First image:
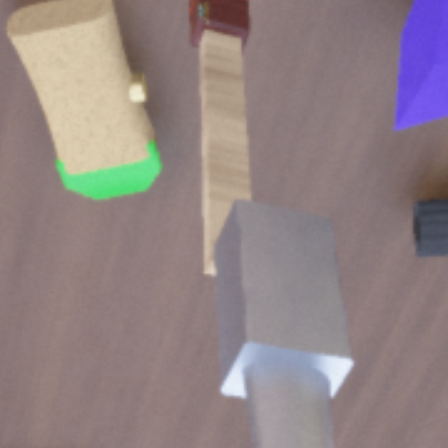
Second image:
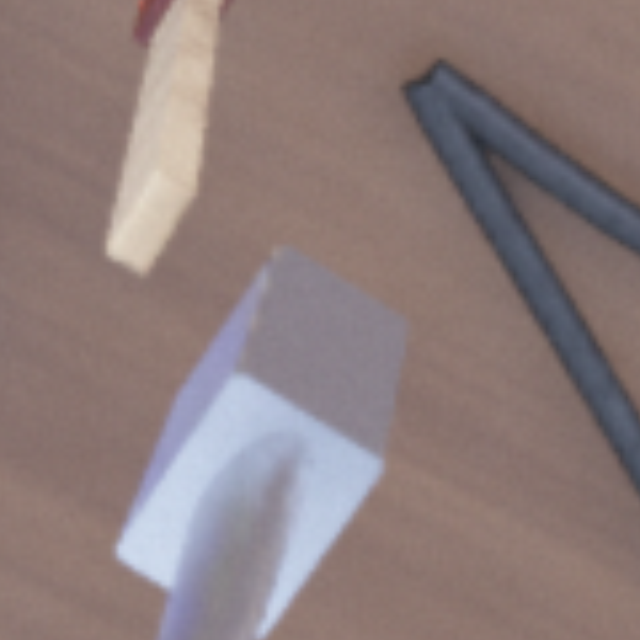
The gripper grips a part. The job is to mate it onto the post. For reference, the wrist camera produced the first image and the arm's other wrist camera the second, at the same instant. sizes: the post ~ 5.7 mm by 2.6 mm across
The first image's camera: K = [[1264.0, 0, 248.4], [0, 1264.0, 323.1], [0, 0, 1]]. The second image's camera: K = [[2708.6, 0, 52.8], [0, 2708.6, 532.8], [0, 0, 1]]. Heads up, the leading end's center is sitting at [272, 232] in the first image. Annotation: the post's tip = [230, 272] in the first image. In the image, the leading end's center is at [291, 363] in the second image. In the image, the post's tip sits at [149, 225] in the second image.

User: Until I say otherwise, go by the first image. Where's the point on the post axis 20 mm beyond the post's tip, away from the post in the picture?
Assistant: [235, 392]
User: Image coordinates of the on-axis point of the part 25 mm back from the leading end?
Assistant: [289, 406]
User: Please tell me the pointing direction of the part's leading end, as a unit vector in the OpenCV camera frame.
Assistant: [-0.06, -0.75, 0.65]
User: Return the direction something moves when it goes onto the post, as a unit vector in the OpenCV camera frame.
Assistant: [-0.04, -0.69, 0.72]
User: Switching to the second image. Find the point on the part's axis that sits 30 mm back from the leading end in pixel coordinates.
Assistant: [224, 584]
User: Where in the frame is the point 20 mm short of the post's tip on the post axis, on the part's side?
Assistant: [128, 344]
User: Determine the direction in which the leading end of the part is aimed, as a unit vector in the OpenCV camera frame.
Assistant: [0.18, -0.40, 0.90]
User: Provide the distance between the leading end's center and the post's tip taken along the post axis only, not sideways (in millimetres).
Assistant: 4.0 mm
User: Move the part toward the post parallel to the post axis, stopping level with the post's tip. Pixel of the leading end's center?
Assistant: [291, 339]
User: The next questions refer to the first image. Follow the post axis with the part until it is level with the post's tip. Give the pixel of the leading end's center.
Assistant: [270, 210]
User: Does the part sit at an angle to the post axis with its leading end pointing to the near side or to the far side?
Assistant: Near side
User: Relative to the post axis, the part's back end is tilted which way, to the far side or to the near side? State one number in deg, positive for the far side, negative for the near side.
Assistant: 5
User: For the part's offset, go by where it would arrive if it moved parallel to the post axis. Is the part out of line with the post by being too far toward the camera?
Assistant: Yes
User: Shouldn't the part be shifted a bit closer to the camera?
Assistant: No
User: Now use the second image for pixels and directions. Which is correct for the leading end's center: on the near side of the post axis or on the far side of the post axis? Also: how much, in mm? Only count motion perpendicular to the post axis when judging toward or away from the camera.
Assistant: Far side, 6.1 mm
